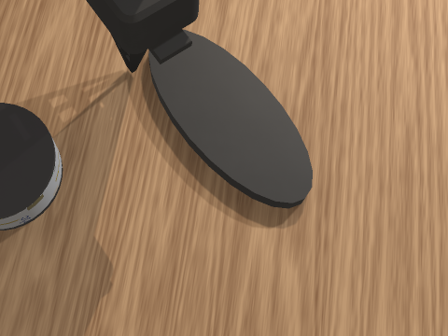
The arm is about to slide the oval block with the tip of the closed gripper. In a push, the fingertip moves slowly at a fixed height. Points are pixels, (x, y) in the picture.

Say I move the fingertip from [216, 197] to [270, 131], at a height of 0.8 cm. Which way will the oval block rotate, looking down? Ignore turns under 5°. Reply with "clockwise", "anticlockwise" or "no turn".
anticlockwise
